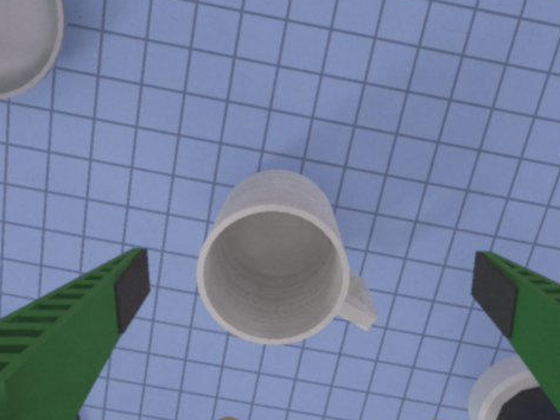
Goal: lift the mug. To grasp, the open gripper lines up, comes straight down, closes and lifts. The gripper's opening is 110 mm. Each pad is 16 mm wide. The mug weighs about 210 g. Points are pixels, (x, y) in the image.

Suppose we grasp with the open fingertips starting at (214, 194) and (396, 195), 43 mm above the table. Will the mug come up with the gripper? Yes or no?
No
